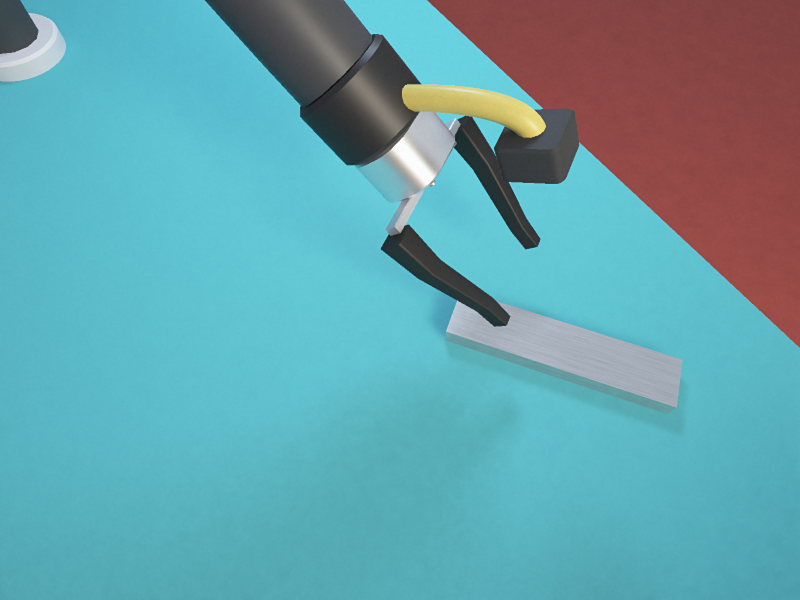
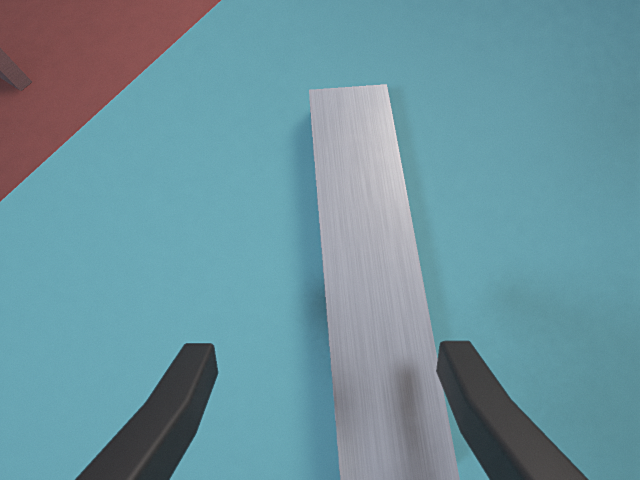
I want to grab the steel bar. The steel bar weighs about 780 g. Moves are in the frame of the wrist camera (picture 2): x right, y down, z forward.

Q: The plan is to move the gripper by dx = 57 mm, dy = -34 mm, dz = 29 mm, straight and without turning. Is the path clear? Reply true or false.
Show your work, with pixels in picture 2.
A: Path of the gripper's tip: (326, 358) to (483, 238)
Height above the table: 48 mm to 33 mm
Nothing is in the way.
Answer: true
